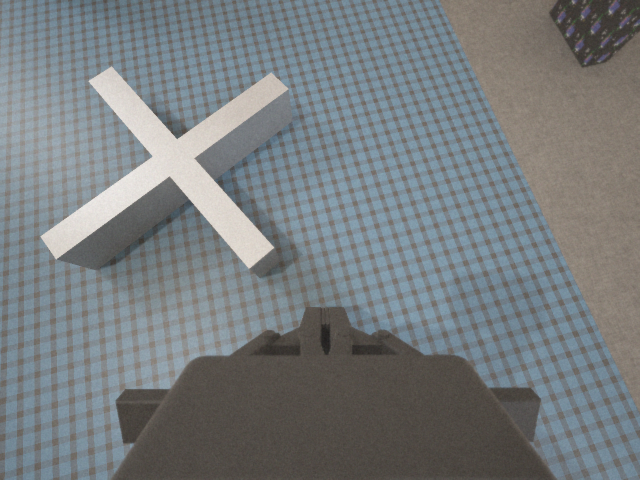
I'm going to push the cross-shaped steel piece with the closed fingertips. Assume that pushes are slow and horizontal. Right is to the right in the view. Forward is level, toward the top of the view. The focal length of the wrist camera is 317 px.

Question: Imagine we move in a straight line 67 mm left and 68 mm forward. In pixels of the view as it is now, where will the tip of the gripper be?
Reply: (200, 192)

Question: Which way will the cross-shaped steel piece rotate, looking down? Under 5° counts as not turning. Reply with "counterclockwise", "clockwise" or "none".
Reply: none

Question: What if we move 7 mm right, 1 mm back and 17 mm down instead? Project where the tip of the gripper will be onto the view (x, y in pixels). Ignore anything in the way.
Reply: (337, 326)

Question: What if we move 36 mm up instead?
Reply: (326, 319)

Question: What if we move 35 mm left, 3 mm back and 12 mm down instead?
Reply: (256, 328)
